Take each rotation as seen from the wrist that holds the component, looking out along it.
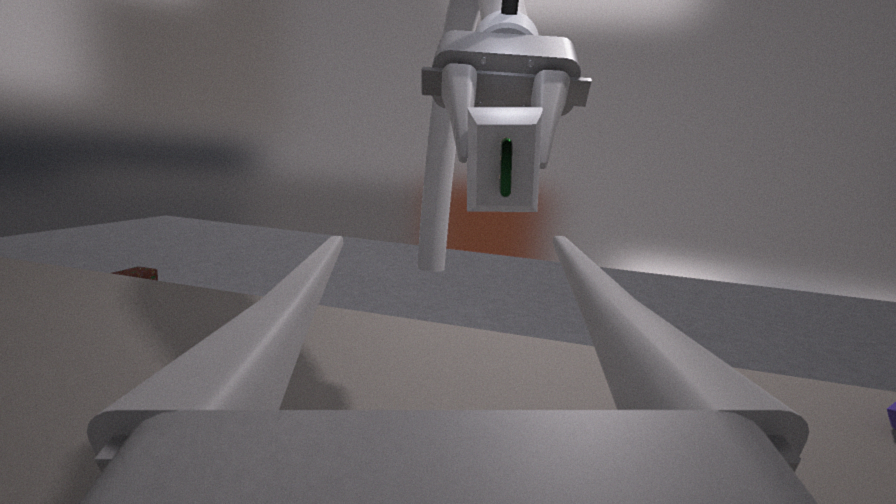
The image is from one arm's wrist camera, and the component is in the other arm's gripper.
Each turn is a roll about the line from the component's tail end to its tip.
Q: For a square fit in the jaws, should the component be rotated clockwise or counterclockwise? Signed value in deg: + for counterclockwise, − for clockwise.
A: 4
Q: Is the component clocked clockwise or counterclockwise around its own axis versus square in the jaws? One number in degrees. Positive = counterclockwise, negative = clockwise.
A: -4
